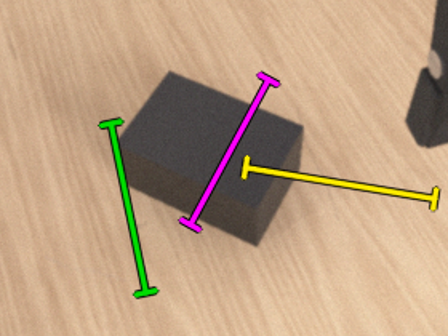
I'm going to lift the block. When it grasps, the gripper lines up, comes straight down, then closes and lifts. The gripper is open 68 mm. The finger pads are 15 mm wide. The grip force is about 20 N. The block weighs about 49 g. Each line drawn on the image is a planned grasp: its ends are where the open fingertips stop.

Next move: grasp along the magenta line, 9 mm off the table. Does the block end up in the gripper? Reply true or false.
true
